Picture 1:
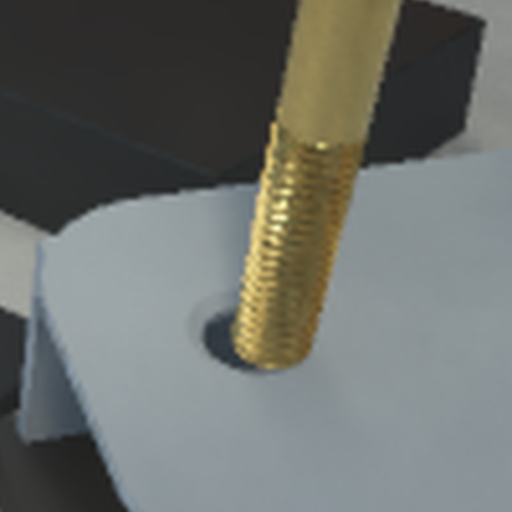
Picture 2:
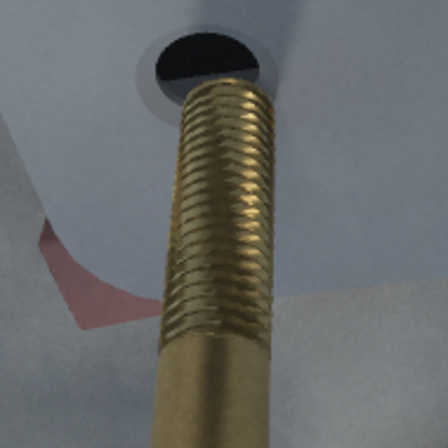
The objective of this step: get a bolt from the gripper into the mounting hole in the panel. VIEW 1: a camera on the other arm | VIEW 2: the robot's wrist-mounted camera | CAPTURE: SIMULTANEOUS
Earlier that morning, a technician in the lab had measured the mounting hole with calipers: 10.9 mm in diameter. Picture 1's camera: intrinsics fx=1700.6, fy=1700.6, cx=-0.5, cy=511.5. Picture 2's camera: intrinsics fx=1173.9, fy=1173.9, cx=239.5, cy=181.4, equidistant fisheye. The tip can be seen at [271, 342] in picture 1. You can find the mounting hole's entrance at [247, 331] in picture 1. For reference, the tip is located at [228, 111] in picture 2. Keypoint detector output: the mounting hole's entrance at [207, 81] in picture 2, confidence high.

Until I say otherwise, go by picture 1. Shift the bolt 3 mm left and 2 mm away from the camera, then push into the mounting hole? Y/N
Yes. It's already straight, so go ahead.
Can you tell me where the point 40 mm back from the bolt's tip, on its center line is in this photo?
[336, 59]
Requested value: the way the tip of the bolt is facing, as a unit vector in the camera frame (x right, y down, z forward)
[-0.04, 0.65, 0.76]
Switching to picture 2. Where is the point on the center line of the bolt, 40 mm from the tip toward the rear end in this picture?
[209, 439]
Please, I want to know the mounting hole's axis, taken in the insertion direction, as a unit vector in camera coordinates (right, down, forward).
[0.01, -0.71, 0.70]
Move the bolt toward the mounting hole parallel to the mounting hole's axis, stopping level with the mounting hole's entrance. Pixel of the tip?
[228, 103]
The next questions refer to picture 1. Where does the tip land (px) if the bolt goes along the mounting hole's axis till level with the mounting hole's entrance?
[270, 349]
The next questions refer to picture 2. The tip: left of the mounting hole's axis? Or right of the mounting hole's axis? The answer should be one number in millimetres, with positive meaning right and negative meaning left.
2
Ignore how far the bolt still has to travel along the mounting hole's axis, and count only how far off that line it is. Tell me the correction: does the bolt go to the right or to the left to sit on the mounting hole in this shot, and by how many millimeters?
To the left, 2 millimeters
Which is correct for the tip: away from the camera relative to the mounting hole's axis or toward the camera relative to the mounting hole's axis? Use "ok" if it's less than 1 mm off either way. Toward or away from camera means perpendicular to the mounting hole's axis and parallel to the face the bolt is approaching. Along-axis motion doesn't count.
away
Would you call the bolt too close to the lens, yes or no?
No
